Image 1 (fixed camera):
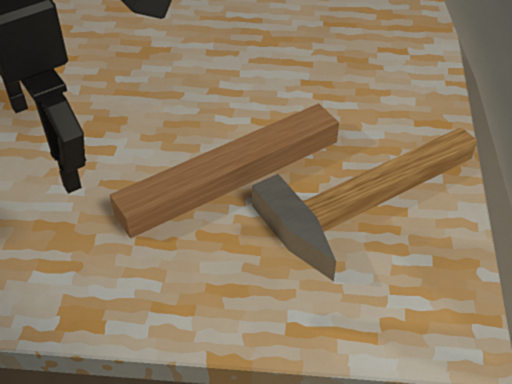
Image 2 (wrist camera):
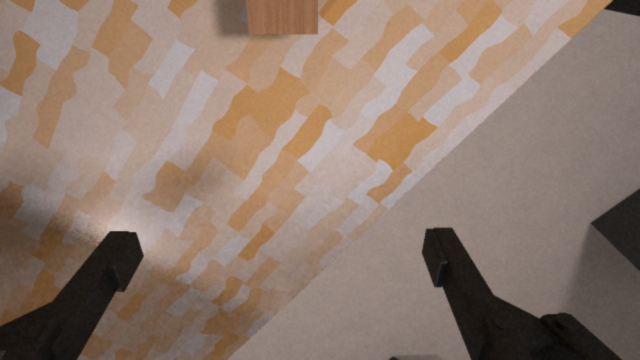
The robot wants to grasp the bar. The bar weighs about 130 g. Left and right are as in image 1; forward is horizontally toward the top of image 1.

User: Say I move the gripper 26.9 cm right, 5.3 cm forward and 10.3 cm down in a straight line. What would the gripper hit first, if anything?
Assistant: Nothing
